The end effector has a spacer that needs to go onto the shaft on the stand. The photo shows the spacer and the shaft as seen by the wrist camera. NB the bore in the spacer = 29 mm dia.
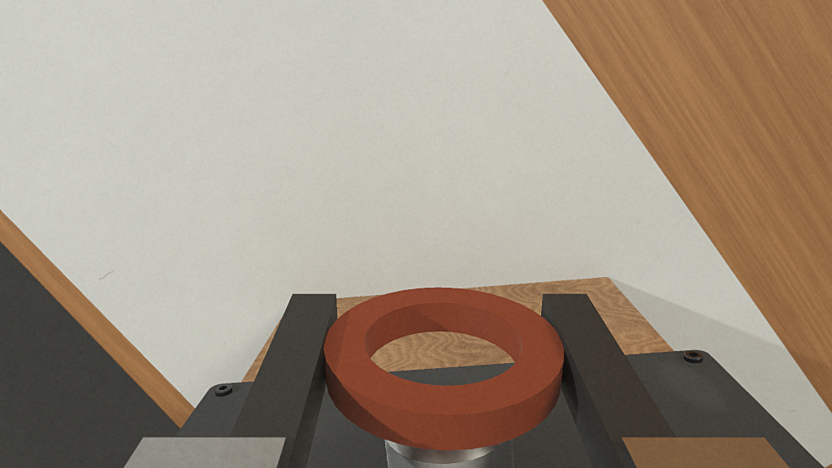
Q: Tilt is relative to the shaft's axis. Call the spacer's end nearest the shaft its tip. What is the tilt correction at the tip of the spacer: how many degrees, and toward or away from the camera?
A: 6° toward the camera
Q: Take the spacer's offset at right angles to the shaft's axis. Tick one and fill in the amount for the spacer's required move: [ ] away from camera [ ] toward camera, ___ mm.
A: Away from camera, 1.1 mm
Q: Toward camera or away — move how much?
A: 1.1 mm away from the camera.
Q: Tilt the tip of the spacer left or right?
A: Right
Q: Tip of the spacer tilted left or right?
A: Left
